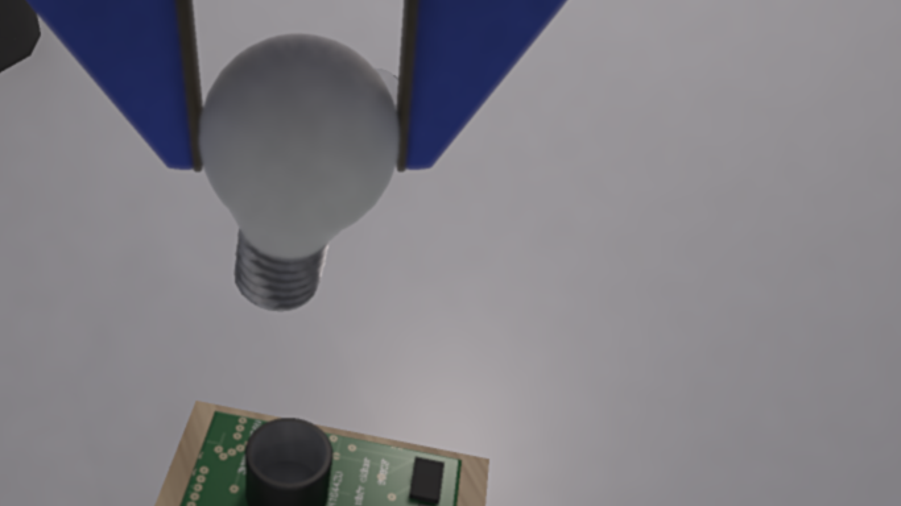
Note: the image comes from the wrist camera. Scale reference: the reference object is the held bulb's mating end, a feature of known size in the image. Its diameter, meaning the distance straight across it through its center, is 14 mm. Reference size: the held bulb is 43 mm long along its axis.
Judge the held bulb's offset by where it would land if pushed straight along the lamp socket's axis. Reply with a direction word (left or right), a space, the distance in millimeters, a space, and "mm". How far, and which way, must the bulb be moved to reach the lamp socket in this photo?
right 3 mm
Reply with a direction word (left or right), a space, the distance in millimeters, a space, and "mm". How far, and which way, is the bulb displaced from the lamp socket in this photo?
left 3 mm
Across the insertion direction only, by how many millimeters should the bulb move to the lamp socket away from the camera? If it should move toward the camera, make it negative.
-4 mm
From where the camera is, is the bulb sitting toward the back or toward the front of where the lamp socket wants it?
back
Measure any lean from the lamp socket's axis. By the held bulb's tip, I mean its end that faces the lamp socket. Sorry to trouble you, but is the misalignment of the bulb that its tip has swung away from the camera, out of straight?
Yes
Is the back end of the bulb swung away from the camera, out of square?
No
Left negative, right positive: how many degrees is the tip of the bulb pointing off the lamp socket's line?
-5°
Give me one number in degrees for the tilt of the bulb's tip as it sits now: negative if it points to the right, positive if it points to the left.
+5°
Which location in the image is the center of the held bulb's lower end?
(276,278)
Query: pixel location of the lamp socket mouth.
(289,451)
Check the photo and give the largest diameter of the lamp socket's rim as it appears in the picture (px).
75
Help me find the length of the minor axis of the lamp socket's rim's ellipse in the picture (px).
62
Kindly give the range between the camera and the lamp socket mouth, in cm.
16.7 cm
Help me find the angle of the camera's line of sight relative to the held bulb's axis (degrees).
38
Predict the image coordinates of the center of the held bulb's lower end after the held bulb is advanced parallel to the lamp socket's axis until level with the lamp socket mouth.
(273,435)
